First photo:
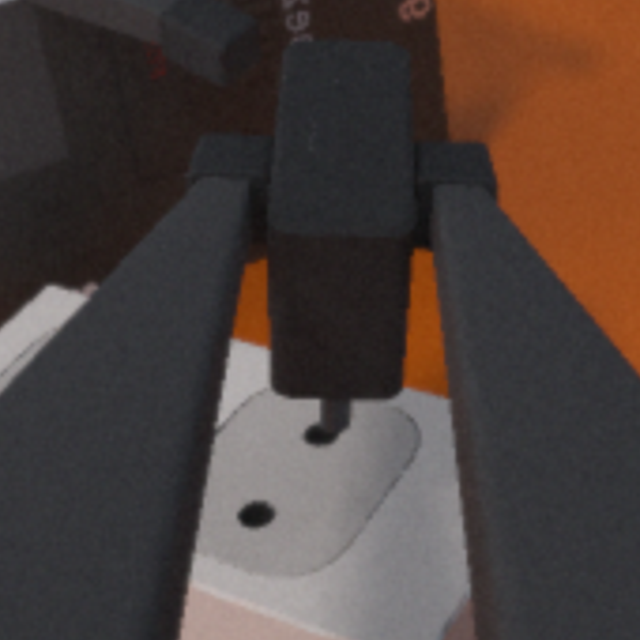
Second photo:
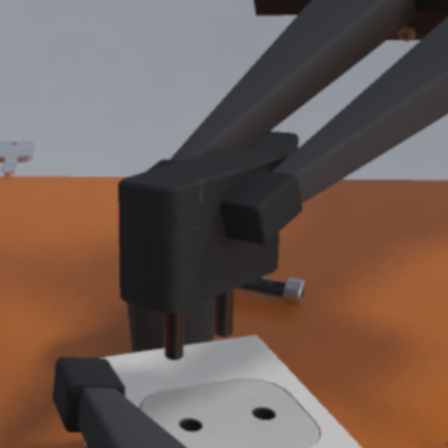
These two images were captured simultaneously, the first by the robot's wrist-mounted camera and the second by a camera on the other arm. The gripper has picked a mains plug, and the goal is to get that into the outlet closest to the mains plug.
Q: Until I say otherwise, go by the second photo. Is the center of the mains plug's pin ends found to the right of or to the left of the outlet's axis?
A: Left
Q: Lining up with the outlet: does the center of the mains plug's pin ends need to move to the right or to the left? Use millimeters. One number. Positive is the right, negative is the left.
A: +8.4
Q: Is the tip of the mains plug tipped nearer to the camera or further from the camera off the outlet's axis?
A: Nearer
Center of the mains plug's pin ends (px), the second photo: (199, 346)
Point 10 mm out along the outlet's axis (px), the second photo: (231, 385)
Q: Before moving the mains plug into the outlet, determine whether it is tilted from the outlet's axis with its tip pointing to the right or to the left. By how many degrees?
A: 4° right
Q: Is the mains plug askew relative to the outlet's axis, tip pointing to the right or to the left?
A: Right
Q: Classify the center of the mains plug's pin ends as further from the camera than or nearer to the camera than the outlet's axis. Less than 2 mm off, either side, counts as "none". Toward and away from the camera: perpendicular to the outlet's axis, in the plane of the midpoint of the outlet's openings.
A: Further
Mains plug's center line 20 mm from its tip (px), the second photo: (200, 268)
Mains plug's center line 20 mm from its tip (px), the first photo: (339, 272)
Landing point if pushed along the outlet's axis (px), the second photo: (193, 405)
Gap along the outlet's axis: 17.7 mm
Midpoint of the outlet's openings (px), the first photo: (290, 473)
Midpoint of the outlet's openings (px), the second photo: (227, 419)
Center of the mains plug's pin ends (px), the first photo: (336, 376)
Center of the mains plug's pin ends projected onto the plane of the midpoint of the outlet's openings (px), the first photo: (351, 463)
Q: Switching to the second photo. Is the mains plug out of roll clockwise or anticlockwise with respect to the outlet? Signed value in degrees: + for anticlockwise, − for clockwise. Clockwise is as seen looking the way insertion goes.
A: +29
